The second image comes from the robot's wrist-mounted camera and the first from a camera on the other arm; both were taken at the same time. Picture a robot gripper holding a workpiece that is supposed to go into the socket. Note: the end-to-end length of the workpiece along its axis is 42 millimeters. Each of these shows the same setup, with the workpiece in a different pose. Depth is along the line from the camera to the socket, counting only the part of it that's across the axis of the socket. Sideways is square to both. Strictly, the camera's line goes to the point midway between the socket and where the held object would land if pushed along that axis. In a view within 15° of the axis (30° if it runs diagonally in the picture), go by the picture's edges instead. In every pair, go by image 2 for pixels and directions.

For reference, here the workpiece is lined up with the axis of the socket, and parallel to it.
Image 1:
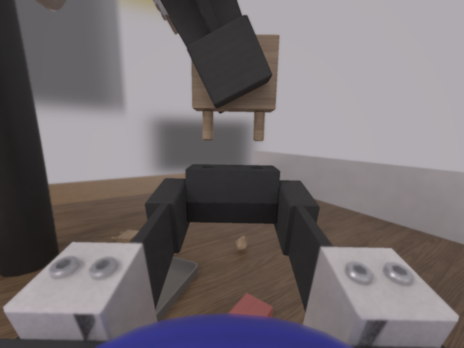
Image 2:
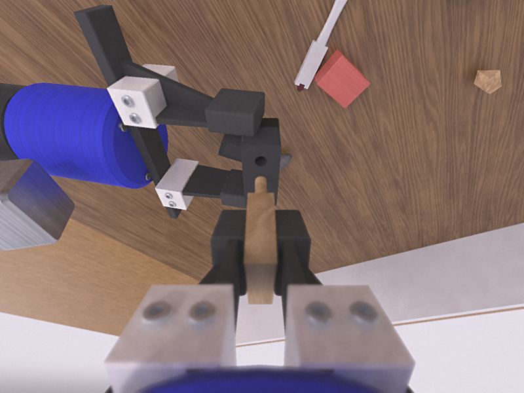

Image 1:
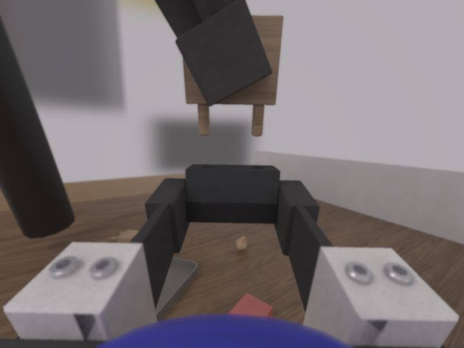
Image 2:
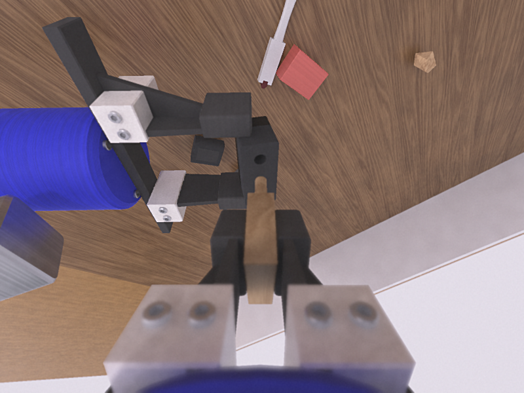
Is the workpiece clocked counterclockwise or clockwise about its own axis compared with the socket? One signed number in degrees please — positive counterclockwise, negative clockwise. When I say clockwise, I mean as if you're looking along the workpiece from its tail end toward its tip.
-1
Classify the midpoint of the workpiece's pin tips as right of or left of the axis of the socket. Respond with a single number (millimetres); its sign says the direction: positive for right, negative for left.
-2.8
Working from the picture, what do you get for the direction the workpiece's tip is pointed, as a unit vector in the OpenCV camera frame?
[0.00, -0.74, 0.67]

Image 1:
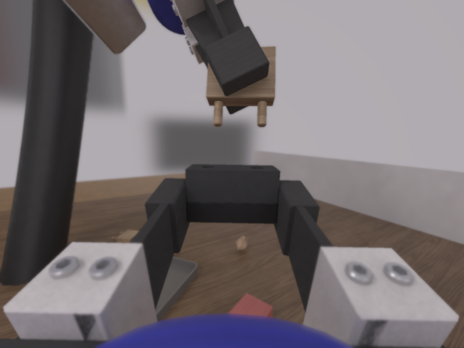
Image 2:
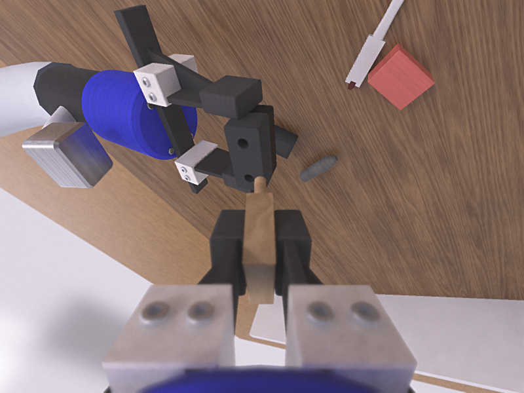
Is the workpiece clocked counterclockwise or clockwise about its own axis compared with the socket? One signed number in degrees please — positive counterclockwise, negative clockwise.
-4
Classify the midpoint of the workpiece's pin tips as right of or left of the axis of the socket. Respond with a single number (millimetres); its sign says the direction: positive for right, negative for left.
14.7
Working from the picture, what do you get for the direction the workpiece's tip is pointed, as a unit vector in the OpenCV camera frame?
[0.00, -0.74, 0.67]

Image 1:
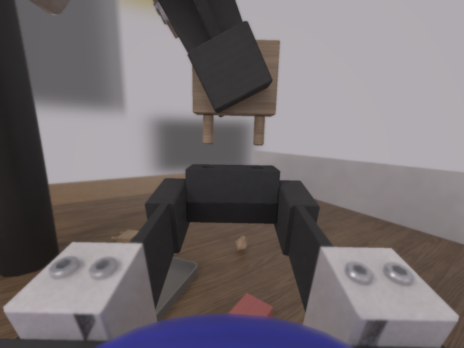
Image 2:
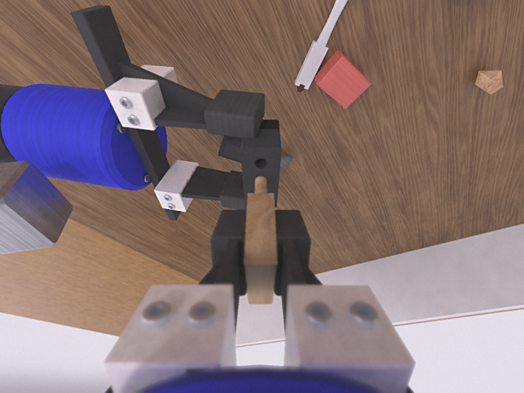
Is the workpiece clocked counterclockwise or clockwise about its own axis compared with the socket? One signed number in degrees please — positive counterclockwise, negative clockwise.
0
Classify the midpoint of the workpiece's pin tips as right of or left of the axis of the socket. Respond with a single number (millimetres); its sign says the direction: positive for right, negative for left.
0.0
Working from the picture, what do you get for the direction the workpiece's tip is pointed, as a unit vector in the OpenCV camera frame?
[0.00, -0.74, 0.67]

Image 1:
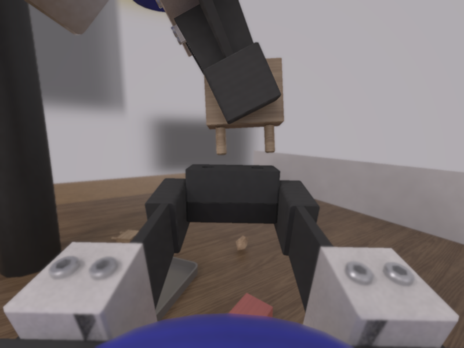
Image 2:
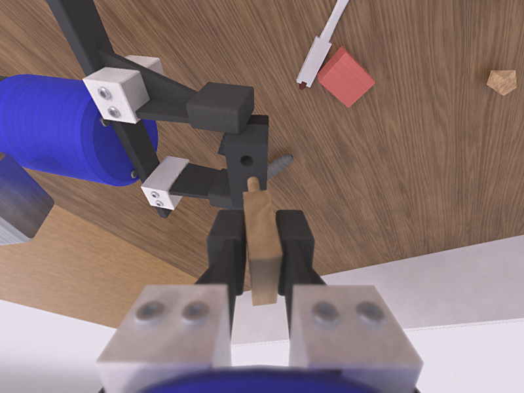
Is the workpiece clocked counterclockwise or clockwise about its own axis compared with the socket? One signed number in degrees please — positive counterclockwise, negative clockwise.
0
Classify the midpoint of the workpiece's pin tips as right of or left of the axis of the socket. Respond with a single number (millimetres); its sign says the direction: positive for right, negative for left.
3.5
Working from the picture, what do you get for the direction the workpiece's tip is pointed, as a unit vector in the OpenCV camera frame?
[-0.12, -0.69, 0.71]
